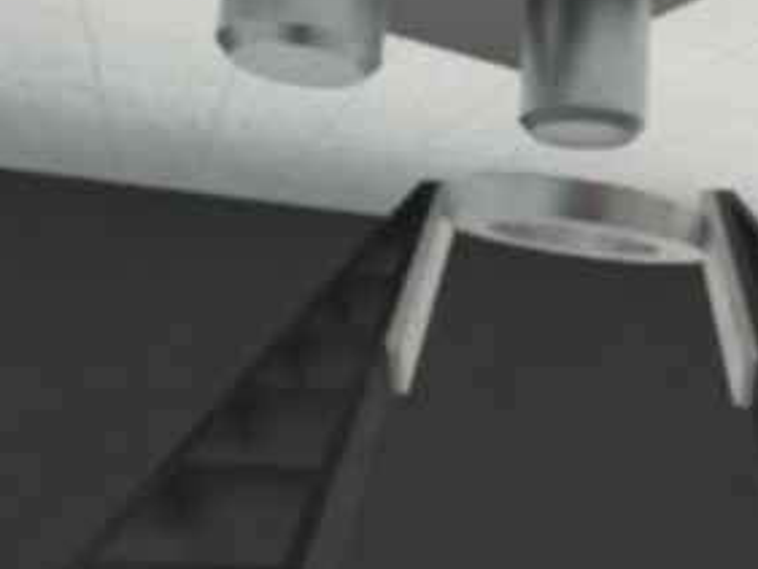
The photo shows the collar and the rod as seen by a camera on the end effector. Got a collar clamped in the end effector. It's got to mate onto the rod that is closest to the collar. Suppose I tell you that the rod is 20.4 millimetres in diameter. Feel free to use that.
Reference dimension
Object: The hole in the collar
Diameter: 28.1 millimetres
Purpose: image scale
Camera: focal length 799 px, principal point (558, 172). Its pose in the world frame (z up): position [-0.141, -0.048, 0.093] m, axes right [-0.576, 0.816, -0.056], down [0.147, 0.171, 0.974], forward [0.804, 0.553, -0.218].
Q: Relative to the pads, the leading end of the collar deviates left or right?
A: right
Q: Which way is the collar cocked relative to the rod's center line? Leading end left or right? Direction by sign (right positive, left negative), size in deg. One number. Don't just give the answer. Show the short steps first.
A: Leading end at (578, 203)
10 mm back along its center line: (569, 264)
If it were straight, that would be at (574, 265)
The difference has a component of 5.6 px left
At about 6.28 px/mm, that's 5.6 / 6.28 = 0.9 mm
Its back end leans asin(0.9 / 10) = 5° that way, so its leading end points right
Answer: 5
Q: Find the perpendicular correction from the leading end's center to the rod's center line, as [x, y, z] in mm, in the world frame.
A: [-4.5, -3.2, 0.0]
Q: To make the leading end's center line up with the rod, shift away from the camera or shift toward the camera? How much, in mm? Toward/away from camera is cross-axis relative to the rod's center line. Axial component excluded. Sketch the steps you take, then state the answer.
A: Leading end at (578, 203), rod at (582, 137)
Gap along the axis ≈ 9.6 mm
Pushed straight on, it lands at (581, 145)
Its miss has a component of 8.8 px away from the camera
Scale that way ≈ 1.6 px/mm
Offset = 8.8 / 1.6 = 5.5 mm
Answer: toward, 5.5 mm
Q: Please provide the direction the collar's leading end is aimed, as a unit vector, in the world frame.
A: [-0.06, 0.06, -1.00]
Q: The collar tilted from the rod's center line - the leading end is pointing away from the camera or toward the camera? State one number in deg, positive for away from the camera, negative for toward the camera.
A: -1
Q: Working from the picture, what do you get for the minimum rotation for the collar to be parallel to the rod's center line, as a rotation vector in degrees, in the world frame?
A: [-4, -4, 0]
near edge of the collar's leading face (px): (579, 177)
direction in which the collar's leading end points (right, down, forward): [0.14, -0.97, 0.20]
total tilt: 5 degrees
